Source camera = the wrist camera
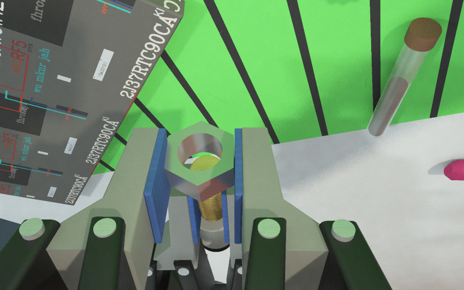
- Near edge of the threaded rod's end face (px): (209, 185)
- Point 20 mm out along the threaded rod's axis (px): (203, 141)
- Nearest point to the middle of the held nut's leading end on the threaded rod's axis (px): (204, 153)
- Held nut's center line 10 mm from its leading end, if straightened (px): (200, 155)
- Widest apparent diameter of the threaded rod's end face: 34 px
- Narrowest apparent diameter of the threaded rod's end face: 30 px

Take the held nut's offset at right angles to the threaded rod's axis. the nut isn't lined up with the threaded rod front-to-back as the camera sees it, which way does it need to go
back, away from the camera

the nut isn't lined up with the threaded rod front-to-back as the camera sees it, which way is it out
forward, toward the camera
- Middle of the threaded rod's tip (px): (207, 169)
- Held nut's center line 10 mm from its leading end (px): (199, 151)
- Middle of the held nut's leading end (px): (203, 169)
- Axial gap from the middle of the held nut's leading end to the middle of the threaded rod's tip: 12 mm
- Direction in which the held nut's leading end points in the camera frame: [0.04, 0.58, 0.82]
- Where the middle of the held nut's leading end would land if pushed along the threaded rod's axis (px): (205, 185)
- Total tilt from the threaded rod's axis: 6.5°
